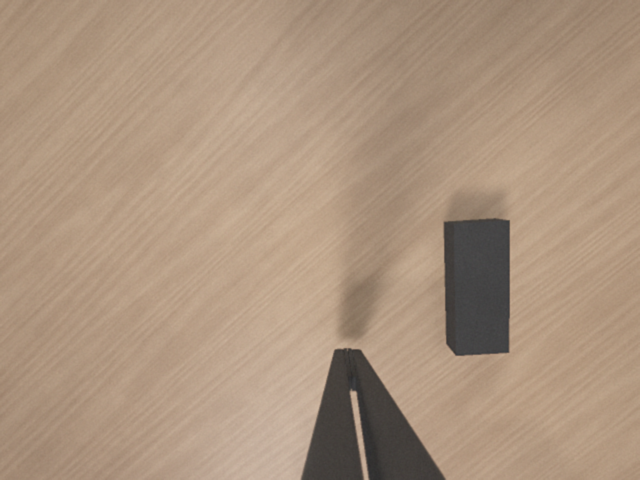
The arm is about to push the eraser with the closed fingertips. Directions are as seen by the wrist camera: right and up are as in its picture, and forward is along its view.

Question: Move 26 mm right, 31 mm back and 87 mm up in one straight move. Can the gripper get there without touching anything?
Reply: Yes

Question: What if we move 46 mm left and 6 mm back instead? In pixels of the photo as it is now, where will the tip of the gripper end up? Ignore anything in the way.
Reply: (228, 359)
